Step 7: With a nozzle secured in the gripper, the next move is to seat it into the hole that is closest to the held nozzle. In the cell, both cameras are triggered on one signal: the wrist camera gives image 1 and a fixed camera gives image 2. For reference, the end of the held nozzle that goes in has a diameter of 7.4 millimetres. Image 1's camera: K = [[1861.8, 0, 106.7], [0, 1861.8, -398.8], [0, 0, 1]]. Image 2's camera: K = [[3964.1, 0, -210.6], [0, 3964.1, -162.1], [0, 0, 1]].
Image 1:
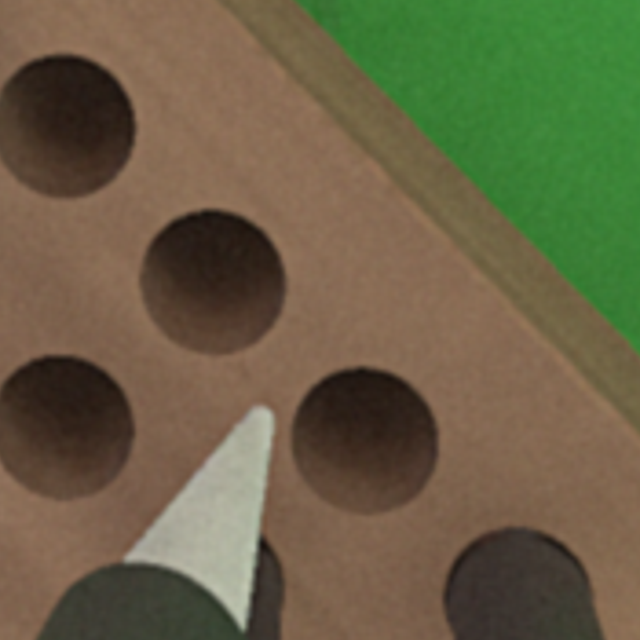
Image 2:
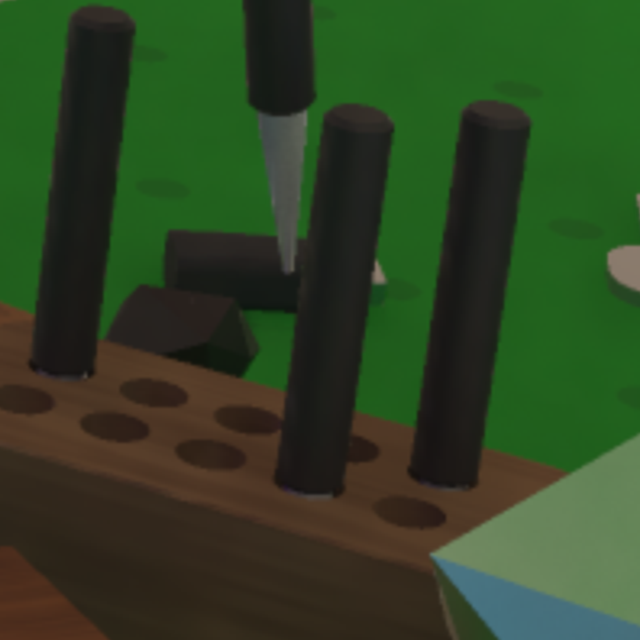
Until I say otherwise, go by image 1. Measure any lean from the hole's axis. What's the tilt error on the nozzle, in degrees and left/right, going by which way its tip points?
10° right

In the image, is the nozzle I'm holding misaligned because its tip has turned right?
Yes

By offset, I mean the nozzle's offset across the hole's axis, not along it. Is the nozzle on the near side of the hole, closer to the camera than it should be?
Yes

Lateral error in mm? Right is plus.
3.4 mm

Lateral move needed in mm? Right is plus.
-3.4 mm
